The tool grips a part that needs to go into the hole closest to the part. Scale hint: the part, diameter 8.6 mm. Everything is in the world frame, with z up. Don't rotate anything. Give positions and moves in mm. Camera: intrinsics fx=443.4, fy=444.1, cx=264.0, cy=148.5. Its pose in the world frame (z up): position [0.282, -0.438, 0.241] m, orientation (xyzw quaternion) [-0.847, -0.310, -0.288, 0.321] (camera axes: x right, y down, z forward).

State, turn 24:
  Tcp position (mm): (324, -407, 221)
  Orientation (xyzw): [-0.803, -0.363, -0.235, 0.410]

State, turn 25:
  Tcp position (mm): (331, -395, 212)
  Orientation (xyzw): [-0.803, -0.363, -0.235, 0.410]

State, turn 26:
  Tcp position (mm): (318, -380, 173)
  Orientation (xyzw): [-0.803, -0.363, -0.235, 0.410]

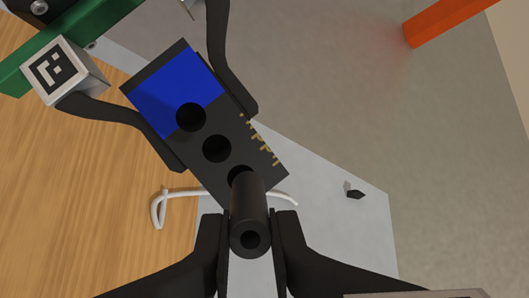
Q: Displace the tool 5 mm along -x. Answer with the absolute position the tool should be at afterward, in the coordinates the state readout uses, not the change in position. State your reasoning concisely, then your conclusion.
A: Now at (318, -380, 173)
Move by (-5, 0, 0)
x: 318 - 5 = 313
y: -380 + 0 = -380
z: 173 + 0 = 173
Answer: (313, -380, 173)

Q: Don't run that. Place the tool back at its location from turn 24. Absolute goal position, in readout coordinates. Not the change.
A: (324, -407, 221)

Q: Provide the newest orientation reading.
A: [-0.803, -0.363, -0.235, 0.410]
